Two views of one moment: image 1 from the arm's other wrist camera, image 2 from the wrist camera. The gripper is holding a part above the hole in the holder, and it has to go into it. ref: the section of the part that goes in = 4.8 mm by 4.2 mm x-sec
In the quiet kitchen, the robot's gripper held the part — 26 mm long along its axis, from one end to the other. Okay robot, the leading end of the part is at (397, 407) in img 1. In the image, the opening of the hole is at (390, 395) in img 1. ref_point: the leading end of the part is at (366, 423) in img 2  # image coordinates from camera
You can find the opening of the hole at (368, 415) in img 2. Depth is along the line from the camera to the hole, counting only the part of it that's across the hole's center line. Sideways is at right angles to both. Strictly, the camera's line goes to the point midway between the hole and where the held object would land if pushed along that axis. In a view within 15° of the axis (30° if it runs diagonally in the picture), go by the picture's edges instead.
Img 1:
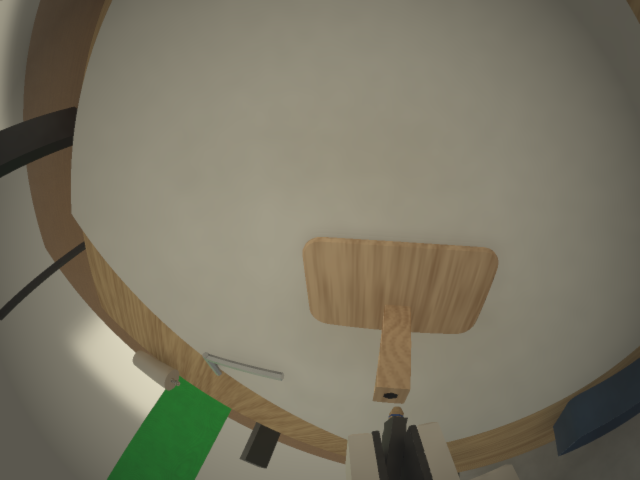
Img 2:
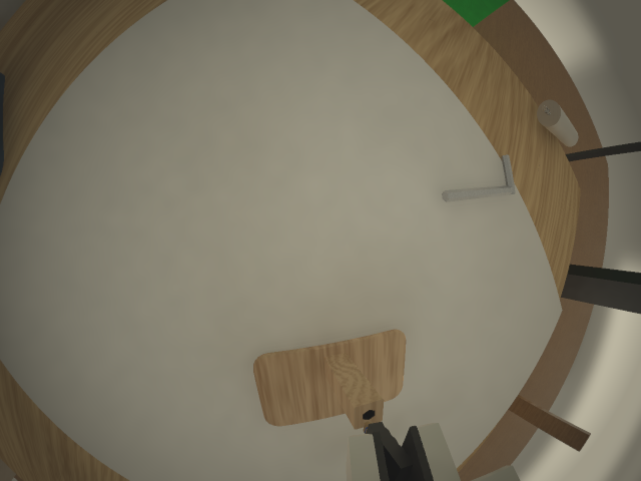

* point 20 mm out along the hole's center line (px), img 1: (383, 451)
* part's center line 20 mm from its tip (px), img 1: (389, 465)
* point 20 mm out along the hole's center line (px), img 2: (395, 452)
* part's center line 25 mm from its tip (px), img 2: (403, 473)
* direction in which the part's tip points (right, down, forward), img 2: [-0.25, 0.00, 0.97]
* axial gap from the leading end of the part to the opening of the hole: 4.1 mm
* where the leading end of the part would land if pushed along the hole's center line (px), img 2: (362, 416)
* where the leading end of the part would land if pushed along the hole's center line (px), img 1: (398, 396)

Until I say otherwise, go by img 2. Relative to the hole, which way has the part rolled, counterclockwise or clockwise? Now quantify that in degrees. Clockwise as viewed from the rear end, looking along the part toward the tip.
Hard to tell from this view: somewhere between 36° clockwise and 8° clockwise. A closer look or another angle would help.

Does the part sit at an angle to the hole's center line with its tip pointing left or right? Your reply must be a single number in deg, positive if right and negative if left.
-1

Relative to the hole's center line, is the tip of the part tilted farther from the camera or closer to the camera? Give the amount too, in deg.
farther, 2°

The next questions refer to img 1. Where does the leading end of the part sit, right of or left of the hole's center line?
right

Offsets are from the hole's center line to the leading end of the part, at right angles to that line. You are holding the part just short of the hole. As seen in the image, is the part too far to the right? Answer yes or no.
Yes
